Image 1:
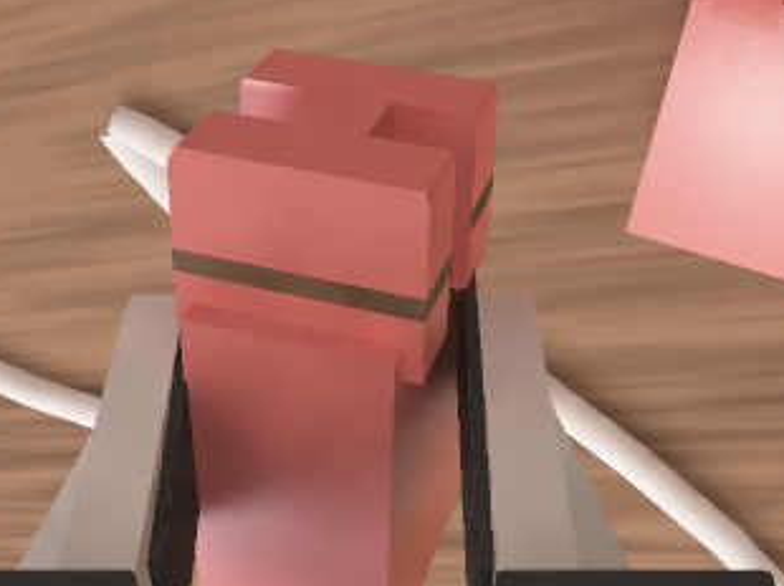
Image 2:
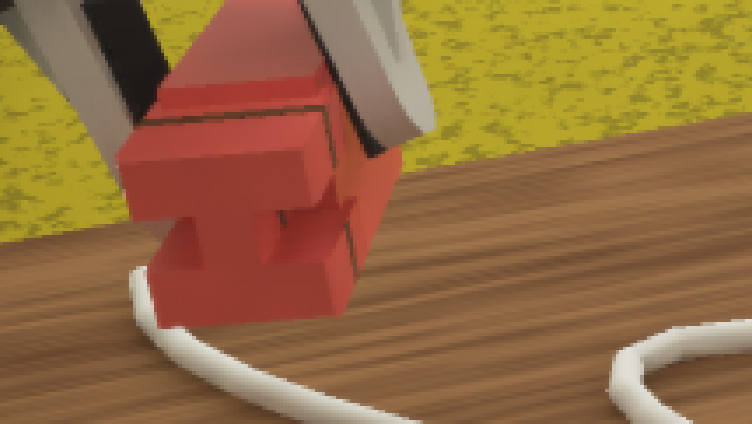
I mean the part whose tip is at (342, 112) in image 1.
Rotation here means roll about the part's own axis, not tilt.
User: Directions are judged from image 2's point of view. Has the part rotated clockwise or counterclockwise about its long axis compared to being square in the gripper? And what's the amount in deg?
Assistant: 18° clockwise
